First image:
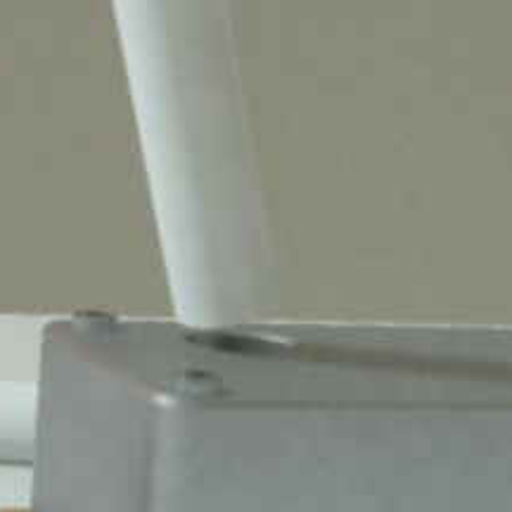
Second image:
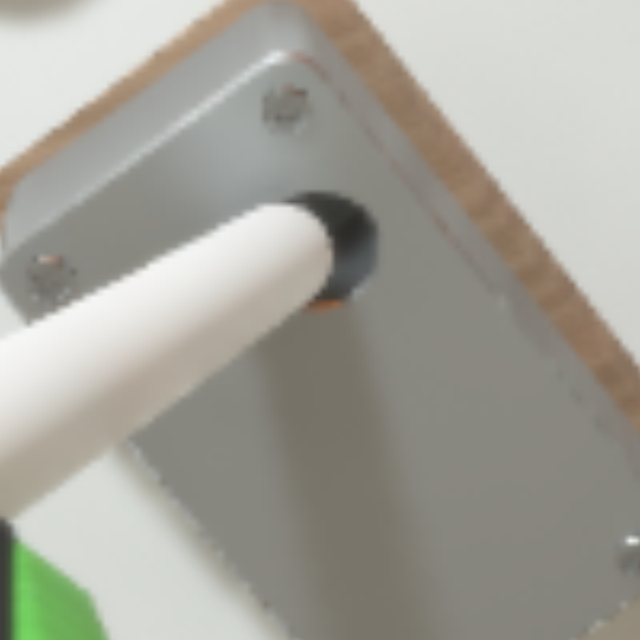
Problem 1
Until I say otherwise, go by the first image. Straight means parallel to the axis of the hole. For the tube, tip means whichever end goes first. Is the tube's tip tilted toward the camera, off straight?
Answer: No.
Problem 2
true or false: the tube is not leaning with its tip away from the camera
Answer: false
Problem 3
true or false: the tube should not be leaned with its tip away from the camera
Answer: true
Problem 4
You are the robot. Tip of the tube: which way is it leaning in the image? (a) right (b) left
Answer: a
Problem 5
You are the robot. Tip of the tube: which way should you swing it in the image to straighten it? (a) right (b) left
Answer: b
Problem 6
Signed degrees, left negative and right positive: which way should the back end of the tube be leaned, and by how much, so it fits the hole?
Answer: +15°
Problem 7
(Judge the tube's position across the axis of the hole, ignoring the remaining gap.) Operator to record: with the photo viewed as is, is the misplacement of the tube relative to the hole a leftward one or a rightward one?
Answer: Leftward
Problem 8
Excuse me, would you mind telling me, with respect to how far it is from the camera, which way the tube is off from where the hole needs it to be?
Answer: Too near the camera
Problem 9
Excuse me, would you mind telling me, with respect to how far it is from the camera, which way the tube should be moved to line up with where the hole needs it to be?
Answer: Farther from the camera
